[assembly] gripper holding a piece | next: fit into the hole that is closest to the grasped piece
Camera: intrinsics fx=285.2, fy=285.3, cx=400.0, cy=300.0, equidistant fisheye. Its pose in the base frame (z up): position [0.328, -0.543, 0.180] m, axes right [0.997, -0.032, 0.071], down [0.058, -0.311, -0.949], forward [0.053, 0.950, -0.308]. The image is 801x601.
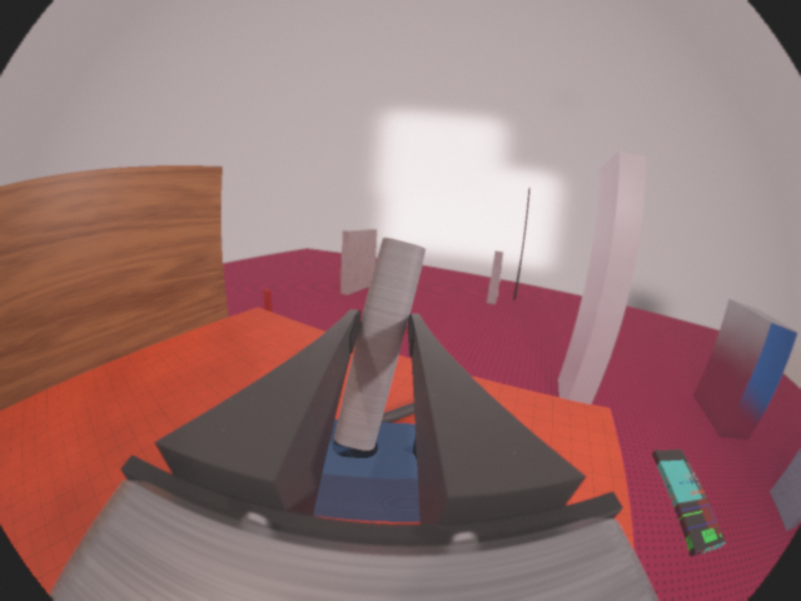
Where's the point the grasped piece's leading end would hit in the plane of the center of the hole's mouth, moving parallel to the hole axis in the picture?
(354, 446)
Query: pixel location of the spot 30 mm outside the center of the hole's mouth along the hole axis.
(354, 408)
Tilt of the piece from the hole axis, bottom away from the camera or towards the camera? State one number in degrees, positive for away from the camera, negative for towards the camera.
-15
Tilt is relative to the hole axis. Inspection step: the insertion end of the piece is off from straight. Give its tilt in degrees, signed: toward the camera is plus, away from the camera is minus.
15°
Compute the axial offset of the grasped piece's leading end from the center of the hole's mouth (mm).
4 mm
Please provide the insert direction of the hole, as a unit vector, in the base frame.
[0.00, 0.00, -1.00]
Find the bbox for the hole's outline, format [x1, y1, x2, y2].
[332, 435, 377, 458]
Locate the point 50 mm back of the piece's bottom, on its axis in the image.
(374, 361)
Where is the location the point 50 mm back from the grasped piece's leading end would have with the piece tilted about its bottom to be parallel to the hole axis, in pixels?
(352, 369)
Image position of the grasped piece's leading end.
(354, 441)
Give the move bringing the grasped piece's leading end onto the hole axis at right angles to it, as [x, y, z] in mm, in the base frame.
[0.4, -0.1, 0.0]
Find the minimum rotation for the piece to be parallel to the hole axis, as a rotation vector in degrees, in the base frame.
[17, -11, 0]
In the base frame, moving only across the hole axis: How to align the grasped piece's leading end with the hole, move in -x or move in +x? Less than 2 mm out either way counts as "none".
none
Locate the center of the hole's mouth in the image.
(355, 446)
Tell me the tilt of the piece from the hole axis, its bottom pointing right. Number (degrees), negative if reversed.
-13
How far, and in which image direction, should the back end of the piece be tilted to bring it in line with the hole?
13° to the left
